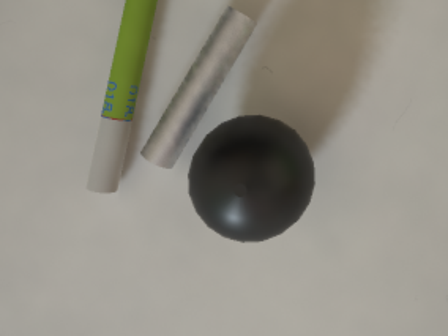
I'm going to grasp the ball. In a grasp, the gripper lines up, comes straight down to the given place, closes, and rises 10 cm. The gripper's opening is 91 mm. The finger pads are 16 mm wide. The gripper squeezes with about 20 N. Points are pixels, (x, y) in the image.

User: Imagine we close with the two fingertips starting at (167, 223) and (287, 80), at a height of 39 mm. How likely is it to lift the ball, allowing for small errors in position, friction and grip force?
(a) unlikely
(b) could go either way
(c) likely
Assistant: b
